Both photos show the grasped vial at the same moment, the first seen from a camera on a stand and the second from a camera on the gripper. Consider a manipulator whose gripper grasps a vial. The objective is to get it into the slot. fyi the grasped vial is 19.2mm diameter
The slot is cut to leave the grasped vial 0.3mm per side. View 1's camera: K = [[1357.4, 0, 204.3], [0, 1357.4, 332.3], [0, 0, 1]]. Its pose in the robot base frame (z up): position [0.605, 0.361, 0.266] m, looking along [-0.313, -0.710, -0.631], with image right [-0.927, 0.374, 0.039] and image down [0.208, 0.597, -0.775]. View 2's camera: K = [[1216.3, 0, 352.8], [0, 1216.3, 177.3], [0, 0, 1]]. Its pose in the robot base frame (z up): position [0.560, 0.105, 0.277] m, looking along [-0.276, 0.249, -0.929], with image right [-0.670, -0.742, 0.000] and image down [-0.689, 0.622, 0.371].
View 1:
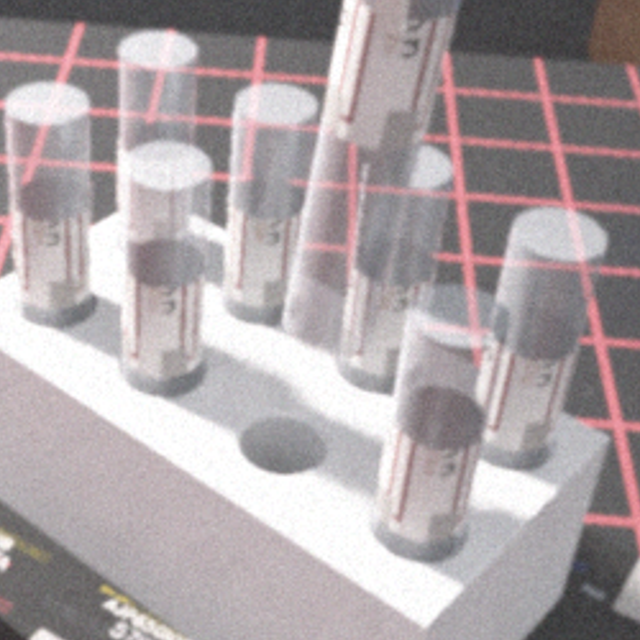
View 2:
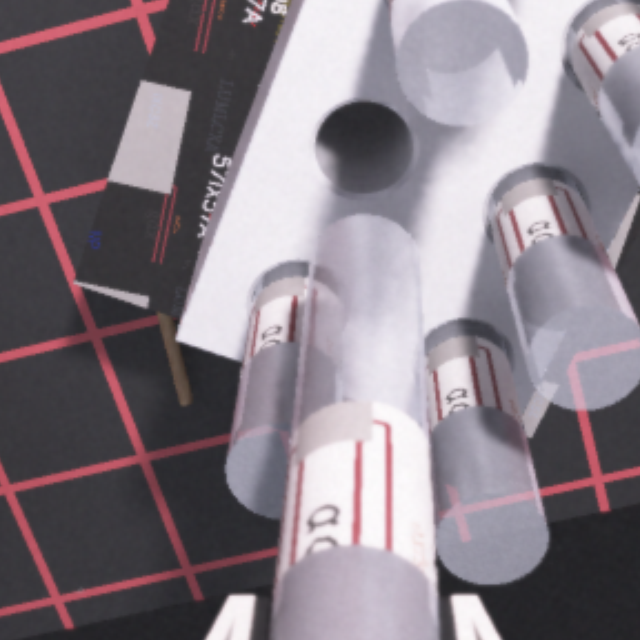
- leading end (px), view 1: (327,330)
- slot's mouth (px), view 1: (282,442)
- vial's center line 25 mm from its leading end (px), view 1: (348,238)
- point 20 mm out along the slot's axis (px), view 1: (289,376)
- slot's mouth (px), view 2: (363,150)
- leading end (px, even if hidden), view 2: (365,260)
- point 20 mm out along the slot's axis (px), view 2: (364,188)
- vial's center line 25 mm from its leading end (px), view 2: (362,341)
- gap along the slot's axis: 36 mm
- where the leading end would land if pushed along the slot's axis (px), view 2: (363,183)
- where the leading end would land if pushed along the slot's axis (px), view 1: (312,450)
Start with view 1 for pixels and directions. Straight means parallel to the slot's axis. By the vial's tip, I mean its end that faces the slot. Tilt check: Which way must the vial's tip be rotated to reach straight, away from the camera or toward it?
The tip must be rotated 2° toward the camera.
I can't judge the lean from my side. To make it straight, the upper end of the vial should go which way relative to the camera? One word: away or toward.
away
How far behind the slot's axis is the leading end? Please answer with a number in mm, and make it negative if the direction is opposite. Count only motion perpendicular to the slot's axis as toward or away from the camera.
-2
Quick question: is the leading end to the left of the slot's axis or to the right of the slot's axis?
right
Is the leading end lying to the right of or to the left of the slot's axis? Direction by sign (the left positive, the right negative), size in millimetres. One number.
-7
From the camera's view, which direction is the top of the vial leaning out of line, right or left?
Right
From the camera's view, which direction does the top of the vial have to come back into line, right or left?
Left
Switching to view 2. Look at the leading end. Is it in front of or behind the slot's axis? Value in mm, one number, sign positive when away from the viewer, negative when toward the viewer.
7
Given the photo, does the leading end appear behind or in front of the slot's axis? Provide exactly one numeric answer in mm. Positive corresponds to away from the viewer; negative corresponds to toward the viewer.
7
